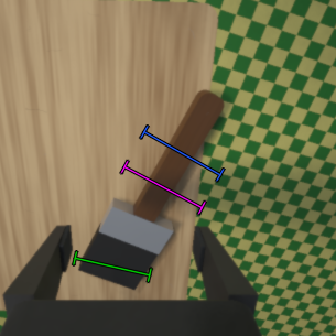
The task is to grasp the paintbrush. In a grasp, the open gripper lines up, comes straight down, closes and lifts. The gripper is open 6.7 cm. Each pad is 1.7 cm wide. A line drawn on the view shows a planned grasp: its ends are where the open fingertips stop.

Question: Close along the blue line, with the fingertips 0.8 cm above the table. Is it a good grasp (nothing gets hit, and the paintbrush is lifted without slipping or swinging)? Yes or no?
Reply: Yes
